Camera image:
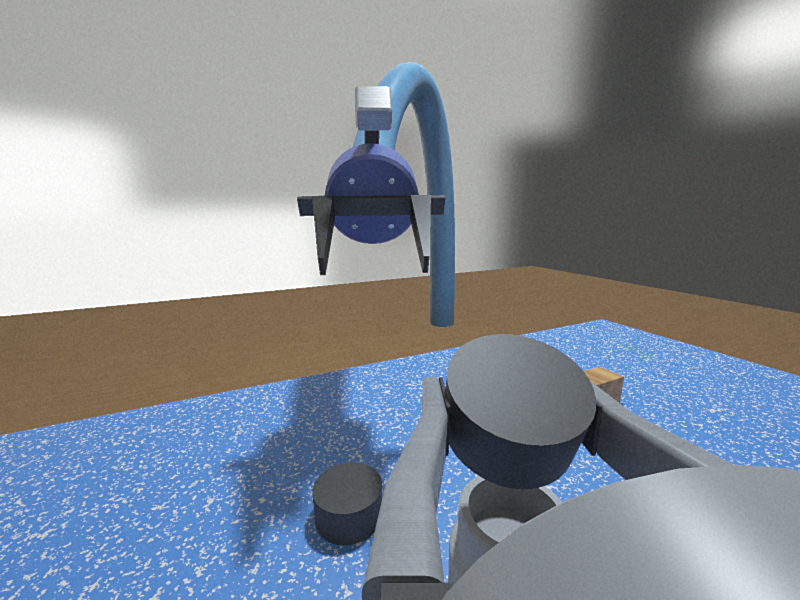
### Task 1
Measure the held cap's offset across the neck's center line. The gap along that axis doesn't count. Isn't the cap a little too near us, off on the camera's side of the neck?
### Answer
Yes
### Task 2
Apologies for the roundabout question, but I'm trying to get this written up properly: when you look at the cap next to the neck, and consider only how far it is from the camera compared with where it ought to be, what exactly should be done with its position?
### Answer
Move it farther from the camera
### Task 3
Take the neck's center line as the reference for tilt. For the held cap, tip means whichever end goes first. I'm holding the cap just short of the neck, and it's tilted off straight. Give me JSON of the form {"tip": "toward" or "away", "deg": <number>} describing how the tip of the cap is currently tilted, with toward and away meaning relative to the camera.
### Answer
{"tip": "away", "deg": 20}
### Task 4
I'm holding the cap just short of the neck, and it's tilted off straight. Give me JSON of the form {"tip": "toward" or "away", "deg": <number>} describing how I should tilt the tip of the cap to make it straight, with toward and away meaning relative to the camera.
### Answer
{"tip": "toward", "deg": 20}
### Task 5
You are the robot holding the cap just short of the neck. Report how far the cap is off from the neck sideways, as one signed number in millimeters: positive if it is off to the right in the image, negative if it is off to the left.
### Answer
-5 mm
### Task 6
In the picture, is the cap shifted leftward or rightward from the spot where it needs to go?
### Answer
It's shifted leftward.
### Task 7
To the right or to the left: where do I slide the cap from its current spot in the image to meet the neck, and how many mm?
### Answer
To the right, 5 mm
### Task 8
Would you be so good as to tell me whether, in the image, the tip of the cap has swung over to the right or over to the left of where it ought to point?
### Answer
It has swung 7° over to the left.
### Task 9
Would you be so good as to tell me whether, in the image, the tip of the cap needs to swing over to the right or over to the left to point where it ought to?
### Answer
It needs to swing 7° over to the right.
